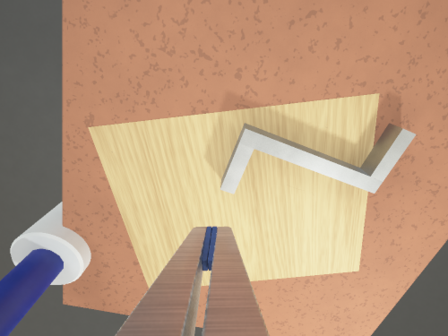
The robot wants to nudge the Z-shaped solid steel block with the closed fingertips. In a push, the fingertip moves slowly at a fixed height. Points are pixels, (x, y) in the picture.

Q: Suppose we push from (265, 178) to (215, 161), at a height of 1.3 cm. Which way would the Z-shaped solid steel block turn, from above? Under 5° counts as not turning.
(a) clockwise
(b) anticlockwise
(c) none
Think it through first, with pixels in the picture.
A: In the picture, it goes mostly left.
The center of mass is at (310, 158).
The push's line passes below the center of mass.
Pushing left, below the center of mass, turns it clockwise.
Answer: a
